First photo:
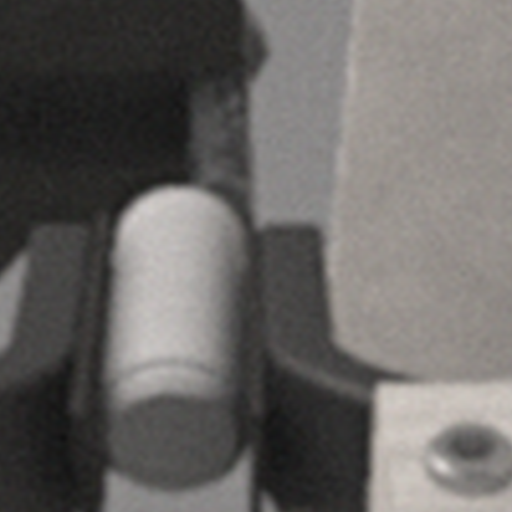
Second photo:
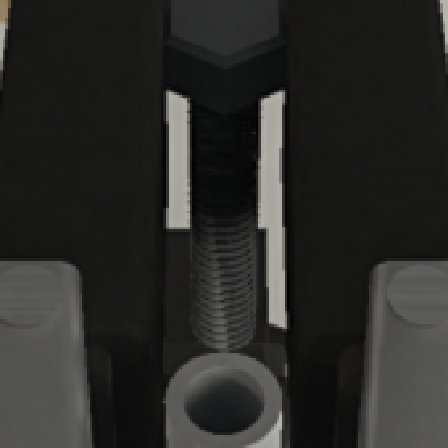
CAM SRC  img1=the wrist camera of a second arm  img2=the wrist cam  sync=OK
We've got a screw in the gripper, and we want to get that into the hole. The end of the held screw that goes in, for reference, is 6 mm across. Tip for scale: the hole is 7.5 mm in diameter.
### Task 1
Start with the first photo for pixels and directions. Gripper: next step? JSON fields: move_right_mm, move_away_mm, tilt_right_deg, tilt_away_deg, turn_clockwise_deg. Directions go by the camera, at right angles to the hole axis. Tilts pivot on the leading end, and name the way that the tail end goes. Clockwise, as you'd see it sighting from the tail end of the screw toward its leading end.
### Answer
{"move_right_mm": -3.4, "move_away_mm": 0.1, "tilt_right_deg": 0, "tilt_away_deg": 0, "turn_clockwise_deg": 0}

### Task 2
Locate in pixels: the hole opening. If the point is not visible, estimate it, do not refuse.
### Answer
(180, 244)

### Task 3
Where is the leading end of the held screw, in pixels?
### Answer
(221, 206)

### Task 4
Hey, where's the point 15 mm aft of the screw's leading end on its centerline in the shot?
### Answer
(221, 131)

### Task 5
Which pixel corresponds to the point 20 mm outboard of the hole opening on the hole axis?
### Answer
(186, 138)

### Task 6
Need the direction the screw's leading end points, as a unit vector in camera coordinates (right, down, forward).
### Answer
[0.02, 0.52, -0.85]

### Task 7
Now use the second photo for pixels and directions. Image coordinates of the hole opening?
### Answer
(223, 400)

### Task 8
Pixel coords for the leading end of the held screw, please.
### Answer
(223, 325)

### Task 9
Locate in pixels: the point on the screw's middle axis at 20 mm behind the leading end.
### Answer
(224, 178)

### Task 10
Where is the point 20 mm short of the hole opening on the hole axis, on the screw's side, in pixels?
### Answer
(223, 261)

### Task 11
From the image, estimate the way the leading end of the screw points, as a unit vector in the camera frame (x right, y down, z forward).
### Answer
[0.00, 0.74, 0.67]

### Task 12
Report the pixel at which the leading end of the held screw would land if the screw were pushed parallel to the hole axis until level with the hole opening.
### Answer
(223, 369)

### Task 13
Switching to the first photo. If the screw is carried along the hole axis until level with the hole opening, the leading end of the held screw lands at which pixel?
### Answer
(221, 244)
